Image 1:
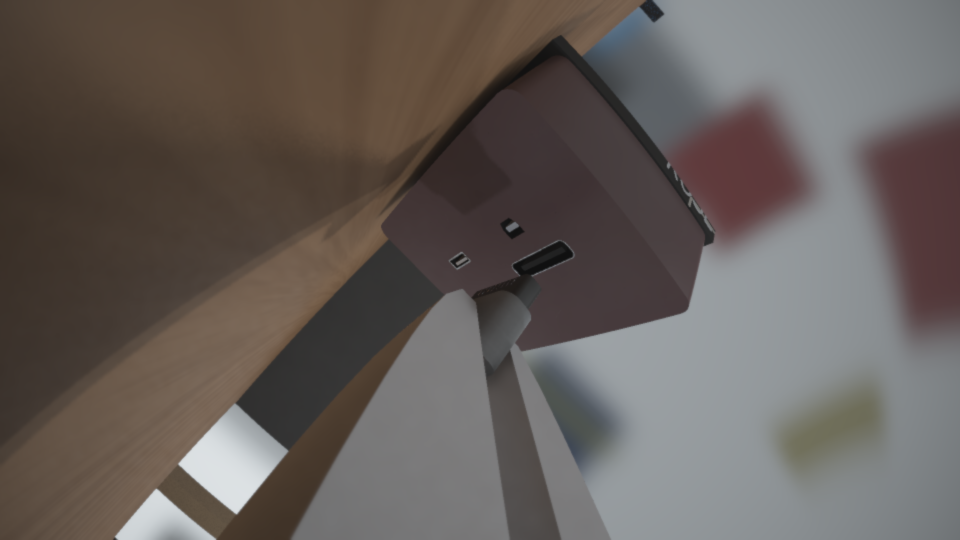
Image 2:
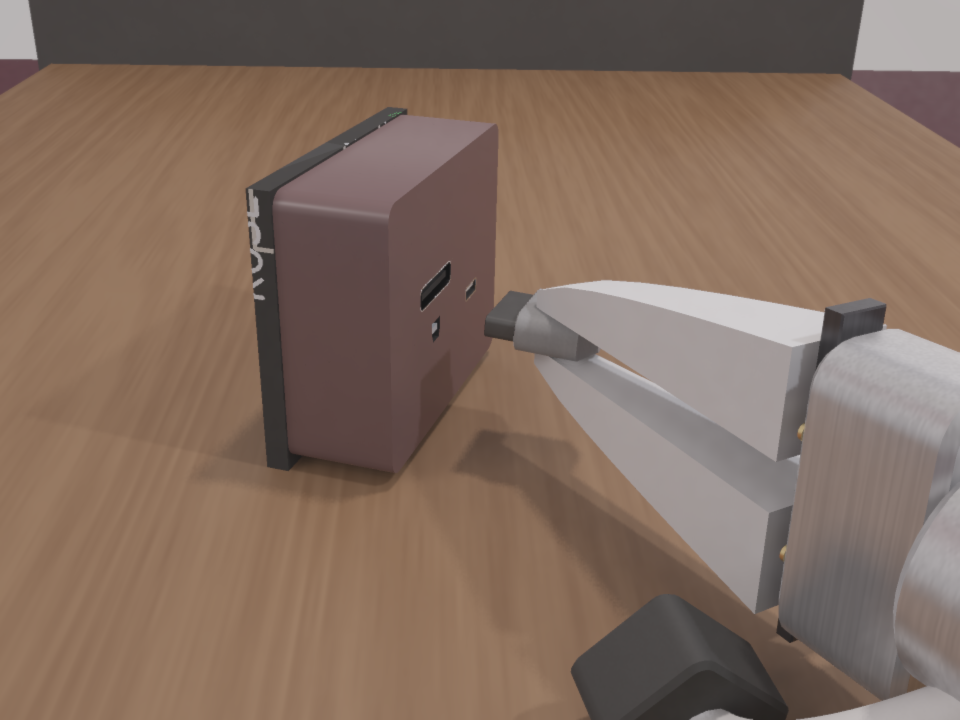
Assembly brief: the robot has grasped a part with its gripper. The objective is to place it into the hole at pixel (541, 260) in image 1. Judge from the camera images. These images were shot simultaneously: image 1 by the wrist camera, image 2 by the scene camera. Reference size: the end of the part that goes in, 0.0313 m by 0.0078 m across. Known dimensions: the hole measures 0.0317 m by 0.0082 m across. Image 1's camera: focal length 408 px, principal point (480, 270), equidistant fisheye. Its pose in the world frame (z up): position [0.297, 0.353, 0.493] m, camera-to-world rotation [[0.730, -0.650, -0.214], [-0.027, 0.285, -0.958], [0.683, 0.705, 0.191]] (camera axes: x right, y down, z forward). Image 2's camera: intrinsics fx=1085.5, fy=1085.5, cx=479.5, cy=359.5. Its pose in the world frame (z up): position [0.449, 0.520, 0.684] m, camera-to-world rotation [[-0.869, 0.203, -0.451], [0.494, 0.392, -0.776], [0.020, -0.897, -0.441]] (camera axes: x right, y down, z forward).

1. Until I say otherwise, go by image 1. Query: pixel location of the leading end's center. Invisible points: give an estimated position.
(506, 291)

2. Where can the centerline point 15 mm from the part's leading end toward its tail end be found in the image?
(482, 321)

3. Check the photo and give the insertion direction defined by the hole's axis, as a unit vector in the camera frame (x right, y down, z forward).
[0.51, -0.65, 0.56]

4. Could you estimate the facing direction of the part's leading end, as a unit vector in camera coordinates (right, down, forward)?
[0.54, -0.62, 0.57]

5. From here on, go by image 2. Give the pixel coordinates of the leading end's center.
(497, 312)

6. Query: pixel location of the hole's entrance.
(436, 285)

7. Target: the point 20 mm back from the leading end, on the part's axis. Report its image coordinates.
(552, 322)

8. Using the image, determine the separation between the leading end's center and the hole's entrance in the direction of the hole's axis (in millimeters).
24 mm

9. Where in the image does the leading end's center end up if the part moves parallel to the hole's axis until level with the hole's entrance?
(433, 303)

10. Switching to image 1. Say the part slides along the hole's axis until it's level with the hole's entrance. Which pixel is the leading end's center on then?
(537, 247)

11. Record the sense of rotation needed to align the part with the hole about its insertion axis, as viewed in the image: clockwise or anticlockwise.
anticlockwise

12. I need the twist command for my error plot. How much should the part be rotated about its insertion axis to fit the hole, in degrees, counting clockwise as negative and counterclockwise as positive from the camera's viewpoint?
4°

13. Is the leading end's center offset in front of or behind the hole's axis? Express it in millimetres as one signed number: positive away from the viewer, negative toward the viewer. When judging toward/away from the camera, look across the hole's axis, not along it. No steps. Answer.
-5

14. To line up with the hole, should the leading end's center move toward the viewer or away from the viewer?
Away

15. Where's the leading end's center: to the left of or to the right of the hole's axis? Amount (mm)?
Left, 4 mm

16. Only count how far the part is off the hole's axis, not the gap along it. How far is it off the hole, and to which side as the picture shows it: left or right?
4 mm to the left

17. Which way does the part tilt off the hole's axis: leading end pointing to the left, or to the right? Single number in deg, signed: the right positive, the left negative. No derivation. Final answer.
2

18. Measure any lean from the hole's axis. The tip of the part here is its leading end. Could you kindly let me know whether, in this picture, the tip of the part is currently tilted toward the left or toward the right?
The tip is tilted toward the right.

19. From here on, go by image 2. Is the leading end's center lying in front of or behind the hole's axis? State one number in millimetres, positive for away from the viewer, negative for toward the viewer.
-1

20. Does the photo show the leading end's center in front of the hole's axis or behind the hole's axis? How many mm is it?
In front, 1 mm
